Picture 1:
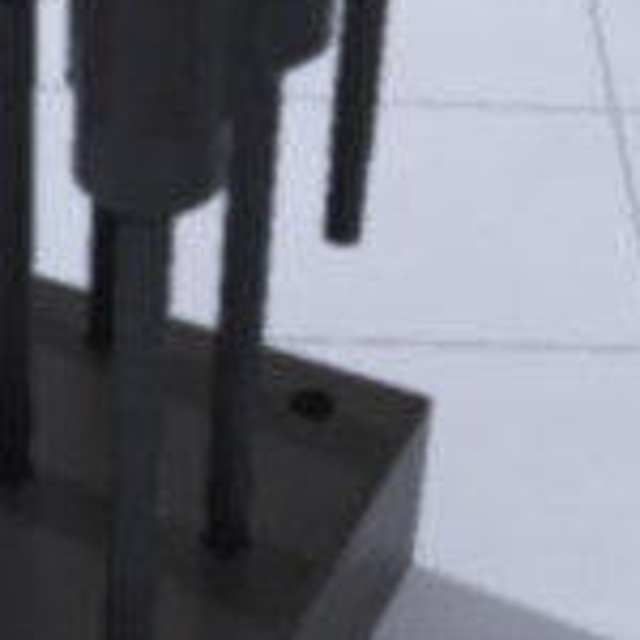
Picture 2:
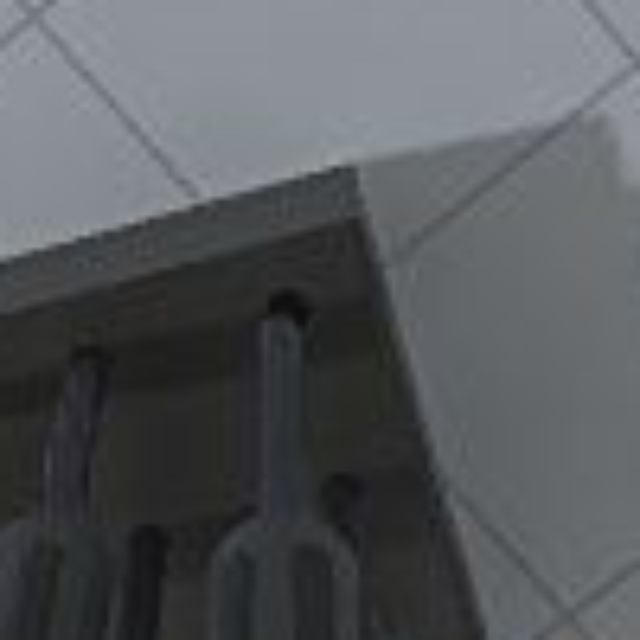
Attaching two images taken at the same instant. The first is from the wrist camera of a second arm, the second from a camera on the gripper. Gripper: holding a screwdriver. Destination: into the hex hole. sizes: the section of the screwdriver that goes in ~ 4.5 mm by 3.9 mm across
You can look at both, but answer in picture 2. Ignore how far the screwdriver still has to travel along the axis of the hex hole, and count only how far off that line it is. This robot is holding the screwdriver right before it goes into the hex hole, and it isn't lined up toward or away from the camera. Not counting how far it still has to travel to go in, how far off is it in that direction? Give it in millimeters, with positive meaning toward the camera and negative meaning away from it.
+4 mm
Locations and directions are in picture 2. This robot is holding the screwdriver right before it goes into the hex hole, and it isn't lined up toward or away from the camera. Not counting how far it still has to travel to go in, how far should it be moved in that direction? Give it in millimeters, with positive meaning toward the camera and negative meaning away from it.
-4 mm
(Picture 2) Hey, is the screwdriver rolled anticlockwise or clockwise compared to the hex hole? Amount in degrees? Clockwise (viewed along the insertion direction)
Unclear from this view: probably between 26.0 degrees clockwise and 3.0 degrees anticlockwise. I'd look again from closer, or from another side.
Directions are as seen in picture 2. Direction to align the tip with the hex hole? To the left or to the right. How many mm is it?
right, 1 mm
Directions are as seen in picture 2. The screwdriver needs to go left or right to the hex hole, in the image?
Right
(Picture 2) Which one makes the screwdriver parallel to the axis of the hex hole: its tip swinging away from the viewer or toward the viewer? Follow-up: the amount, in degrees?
toward, 0.2 degrees
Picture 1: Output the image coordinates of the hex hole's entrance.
(313, 404)
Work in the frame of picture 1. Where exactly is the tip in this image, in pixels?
(341, 237)
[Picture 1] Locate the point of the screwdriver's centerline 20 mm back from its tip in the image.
(358, 66)
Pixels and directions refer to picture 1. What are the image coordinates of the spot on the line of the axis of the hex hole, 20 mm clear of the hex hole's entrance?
(327, 247)
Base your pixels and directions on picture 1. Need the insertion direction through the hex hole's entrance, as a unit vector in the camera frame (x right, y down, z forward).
[-0.10, 0.77, 0.63]
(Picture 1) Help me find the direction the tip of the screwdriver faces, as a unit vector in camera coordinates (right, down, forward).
[-0.11, 0.77, 0.63]
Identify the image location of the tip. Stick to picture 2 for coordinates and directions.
(279, 333)
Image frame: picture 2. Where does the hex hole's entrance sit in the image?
(287, 310)
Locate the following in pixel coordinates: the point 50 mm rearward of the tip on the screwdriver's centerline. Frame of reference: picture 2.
(282, 519)
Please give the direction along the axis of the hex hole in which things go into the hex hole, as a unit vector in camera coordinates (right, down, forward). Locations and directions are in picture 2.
[0.02, -0.31, 0.95]
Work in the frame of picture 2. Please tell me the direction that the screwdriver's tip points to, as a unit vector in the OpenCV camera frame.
[0.02, -0.31, 0.95]
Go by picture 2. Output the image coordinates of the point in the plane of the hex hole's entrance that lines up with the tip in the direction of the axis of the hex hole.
(279, 279)
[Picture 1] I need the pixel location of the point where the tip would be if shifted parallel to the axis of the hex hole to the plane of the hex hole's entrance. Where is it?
(327, 383)
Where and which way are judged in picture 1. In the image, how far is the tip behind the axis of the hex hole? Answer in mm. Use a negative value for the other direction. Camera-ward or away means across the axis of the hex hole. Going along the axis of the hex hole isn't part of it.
3
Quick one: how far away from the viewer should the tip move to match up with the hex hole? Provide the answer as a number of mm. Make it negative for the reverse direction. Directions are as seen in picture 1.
-3
